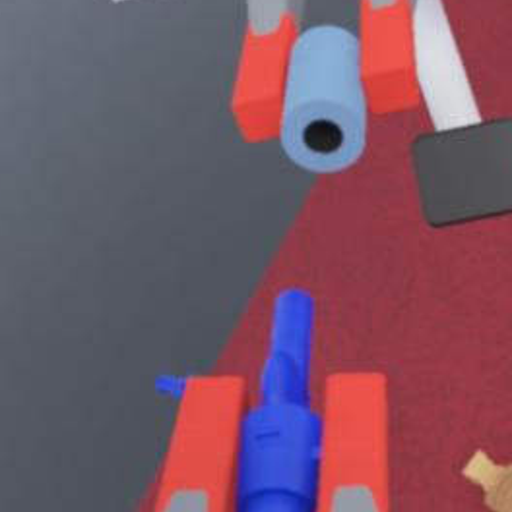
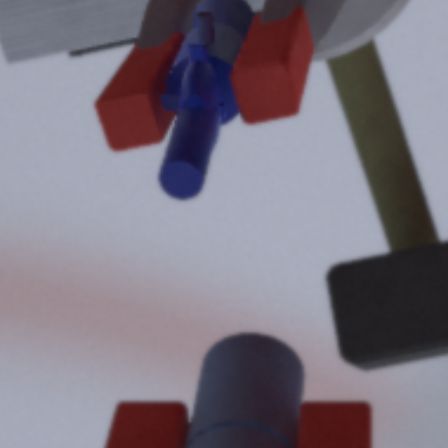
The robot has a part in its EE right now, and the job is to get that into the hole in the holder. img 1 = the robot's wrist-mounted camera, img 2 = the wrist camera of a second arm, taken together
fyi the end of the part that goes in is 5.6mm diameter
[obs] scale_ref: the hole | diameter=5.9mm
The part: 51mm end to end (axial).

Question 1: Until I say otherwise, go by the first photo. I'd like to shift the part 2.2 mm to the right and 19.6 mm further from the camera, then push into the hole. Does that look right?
Not yet. That move goes the wrong way. Move the part 2.2 mm to the right and 19.6 mm nearer to the camera. Then guide it straight in.
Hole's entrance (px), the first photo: (323, 137)
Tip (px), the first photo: (294, 303)
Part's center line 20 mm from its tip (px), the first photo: (286, 402)
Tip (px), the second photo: (181, 181)
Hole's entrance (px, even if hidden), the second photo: (253, 374)
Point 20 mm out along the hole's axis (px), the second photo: (266, 280)
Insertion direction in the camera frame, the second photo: [0.00, 0.59, -0.81]
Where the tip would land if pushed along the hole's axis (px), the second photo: (162, 249)
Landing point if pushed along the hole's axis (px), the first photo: (300, 239)
